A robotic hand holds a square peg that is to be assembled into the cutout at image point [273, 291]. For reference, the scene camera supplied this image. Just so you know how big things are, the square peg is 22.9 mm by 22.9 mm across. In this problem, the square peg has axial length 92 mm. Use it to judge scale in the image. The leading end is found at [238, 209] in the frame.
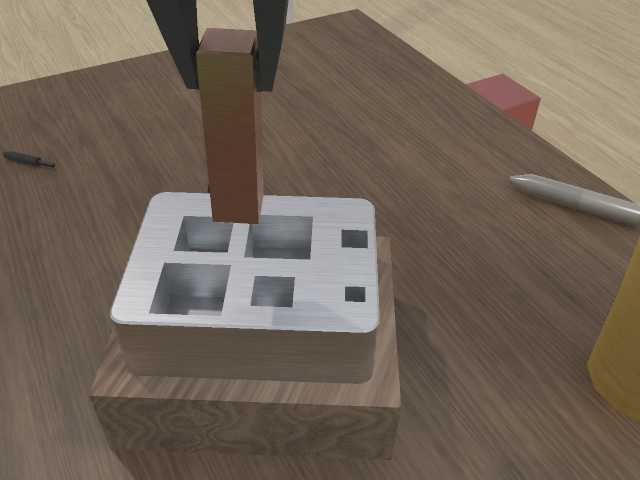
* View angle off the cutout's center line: 43°
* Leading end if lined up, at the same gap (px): [269, 216]
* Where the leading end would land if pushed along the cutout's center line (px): [245, 283]

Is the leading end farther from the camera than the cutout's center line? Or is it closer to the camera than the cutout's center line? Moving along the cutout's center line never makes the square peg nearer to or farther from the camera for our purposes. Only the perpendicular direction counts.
Farther

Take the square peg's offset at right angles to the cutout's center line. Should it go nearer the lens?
Yes

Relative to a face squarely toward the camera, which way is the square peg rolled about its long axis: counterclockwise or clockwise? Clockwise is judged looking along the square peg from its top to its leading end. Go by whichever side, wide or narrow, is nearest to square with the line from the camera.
Clockwise

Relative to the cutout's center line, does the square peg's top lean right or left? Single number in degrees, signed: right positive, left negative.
1

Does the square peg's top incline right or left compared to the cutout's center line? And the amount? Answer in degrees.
Right, 1°

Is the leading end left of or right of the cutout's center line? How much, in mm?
Left, 15 mm

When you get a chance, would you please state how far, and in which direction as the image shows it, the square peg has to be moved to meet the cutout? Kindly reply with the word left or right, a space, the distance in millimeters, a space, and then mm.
right 15 mm
